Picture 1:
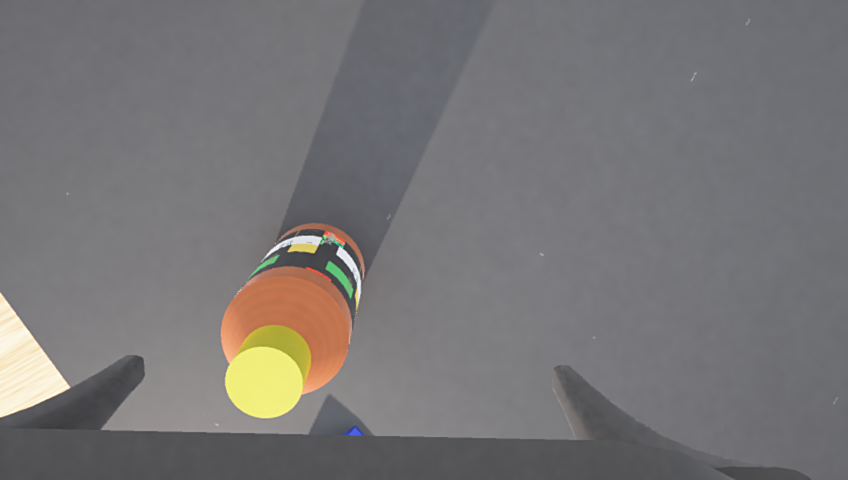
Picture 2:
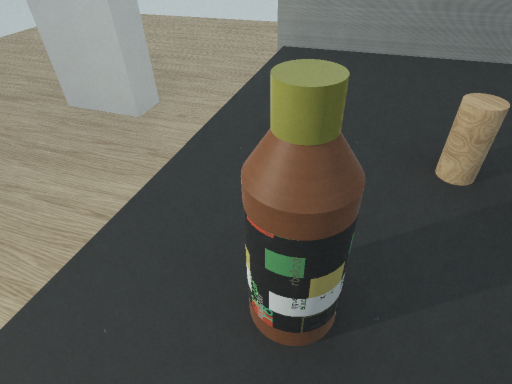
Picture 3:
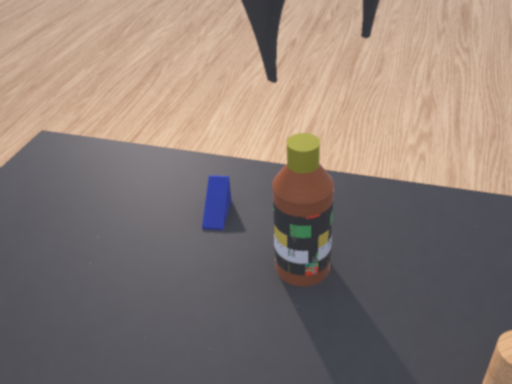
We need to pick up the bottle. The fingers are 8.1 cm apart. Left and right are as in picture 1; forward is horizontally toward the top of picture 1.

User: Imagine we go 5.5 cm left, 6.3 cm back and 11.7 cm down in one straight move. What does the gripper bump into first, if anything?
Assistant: Nothing
